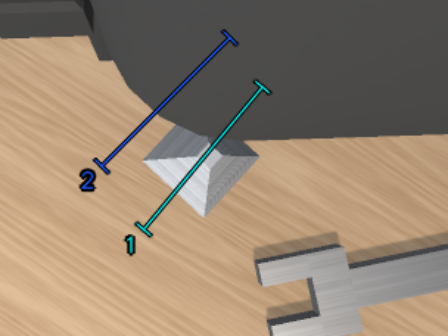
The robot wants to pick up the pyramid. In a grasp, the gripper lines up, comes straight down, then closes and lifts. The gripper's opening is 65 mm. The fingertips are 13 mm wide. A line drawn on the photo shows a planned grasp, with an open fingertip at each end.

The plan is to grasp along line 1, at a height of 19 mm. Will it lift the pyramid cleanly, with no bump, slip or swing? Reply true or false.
true
